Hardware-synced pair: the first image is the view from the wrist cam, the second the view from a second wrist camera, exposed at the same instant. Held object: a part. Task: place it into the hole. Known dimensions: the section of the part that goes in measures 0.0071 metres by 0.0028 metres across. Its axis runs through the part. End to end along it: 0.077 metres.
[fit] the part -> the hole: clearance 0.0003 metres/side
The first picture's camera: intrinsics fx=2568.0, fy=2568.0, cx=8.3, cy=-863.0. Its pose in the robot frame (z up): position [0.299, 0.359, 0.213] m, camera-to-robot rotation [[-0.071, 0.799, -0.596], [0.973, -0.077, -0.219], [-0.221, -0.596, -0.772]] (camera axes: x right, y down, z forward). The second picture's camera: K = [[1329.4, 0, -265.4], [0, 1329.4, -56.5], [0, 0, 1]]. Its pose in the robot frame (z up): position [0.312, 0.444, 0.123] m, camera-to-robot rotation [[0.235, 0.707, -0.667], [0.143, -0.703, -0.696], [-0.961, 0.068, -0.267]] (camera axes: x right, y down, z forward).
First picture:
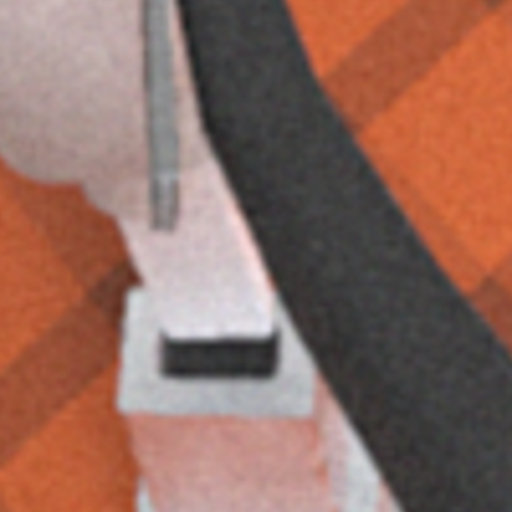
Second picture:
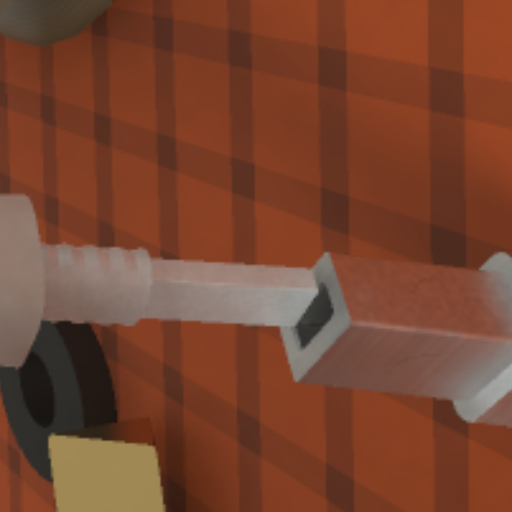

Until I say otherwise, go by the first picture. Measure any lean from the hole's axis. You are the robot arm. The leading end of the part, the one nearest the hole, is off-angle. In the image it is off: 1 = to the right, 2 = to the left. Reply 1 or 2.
1

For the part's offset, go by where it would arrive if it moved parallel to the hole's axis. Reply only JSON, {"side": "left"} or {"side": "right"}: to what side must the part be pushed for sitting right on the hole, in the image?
{"side": "left"}

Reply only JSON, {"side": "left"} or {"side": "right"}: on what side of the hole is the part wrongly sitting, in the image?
{"side": "right"}

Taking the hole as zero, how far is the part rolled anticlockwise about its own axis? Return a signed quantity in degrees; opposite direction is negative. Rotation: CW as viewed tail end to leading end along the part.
1.7

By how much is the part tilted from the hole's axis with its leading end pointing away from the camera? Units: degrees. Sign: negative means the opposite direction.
0.3

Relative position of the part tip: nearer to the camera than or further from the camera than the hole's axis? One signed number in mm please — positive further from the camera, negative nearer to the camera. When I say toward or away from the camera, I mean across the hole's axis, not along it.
2.0
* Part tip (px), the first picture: (220,316)
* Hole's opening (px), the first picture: (218,351)
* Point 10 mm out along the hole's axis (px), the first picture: (195,269)
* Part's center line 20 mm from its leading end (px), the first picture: (154,152)
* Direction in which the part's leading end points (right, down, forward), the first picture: [0.25, 0.77, 0.58]
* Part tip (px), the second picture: (302,298)
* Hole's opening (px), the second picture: (311,317)
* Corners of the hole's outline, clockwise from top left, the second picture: (323,284), (332,312), (299,350), (291,321)
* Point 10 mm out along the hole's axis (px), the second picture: (217,306)
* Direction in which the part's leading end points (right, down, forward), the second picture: [1.00, 0.07, 0.05]
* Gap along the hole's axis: 0.4 mm
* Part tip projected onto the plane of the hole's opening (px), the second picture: (306,298)
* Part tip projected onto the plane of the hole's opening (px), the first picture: (221,319)
